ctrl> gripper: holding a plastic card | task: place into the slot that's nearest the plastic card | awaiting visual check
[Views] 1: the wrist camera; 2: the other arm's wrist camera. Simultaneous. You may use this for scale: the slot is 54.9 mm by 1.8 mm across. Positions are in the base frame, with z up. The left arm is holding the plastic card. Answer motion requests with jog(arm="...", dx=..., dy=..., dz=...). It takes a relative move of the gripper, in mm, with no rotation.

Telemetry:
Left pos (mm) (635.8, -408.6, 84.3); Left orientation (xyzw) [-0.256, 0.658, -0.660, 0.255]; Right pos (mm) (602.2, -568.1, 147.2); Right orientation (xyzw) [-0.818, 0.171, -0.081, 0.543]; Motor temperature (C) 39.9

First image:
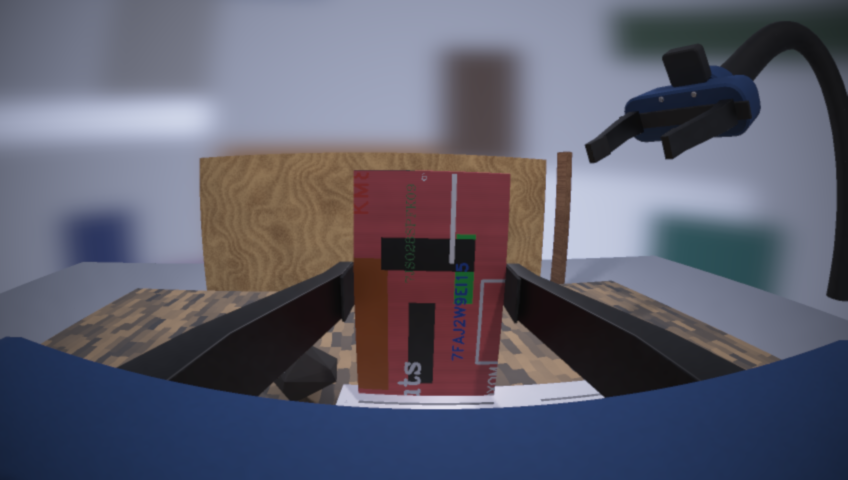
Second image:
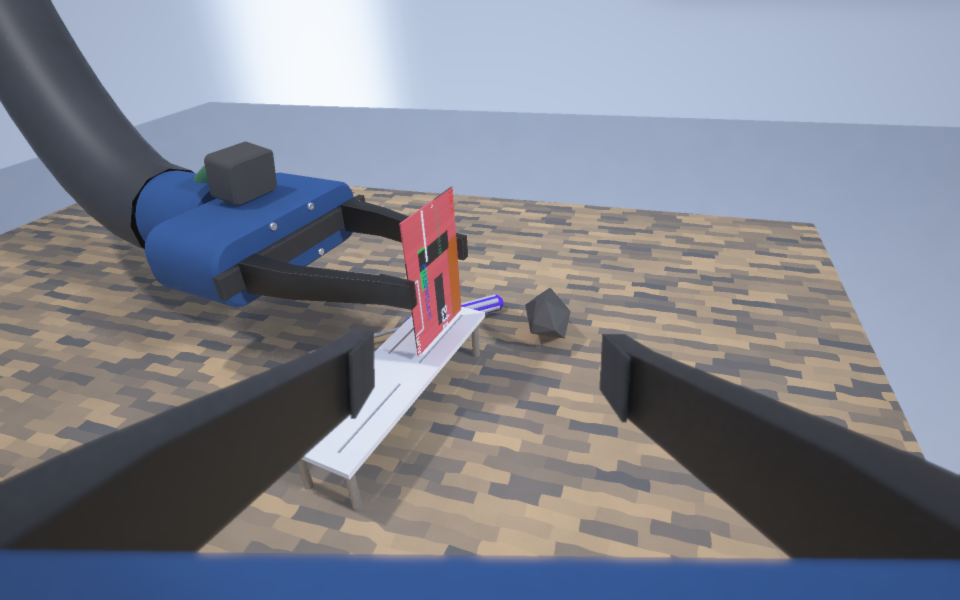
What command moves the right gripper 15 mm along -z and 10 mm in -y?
jog(arm="right", dx=0.0, dy=-10.0, dz=-15.0)
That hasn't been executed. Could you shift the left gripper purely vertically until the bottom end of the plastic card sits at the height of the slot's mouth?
jog(arm="left", dx=0.0, dy=0.0, dz=-4.3)
